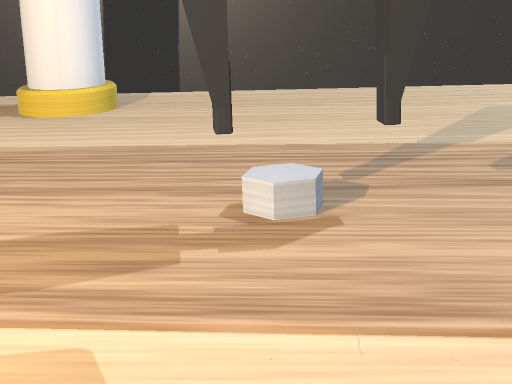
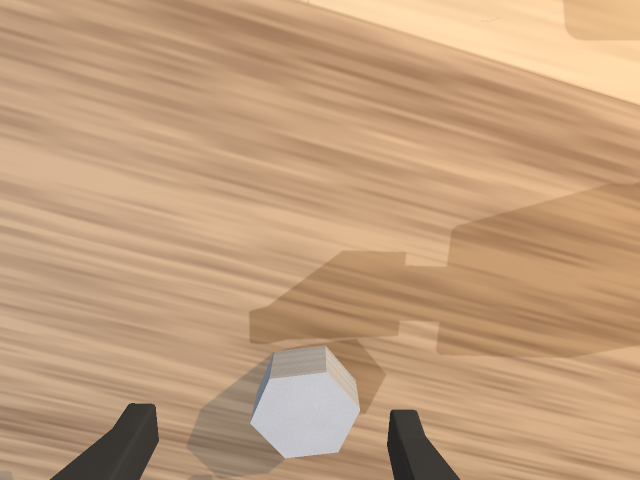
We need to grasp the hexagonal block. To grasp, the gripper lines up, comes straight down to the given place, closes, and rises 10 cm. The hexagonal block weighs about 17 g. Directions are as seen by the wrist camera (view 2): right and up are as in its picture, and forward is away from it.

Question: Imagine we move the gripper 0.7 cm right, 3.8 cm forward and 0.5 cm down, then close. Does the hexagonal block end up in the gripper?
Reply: Yes.
